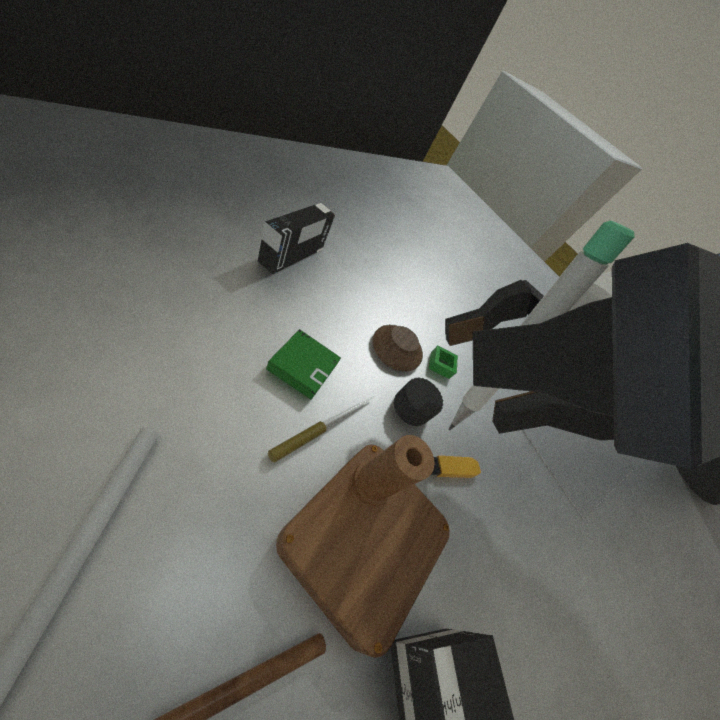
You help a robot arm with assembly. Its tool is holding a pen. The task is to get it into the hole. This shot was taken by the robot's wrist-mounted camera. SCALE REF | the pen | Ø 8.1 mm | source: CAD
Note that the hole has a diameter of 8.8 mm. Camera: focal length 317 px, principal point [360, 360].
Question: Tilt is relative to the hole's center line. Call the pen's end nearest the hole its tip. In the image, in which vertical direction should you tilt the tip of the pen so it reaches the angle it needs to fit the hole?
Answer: Up
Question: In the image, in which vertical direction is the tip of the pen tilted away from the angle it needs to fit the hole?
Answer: Down
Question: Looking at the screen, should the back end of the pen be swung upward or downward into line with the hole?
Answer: downward
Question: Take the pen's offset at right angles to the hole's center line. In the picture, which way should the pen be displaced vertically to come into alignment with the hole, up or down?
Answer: Down
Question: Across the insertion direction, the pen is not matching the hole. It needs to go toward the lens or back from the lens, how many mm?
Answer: Toward the lens, 3.9 mm.
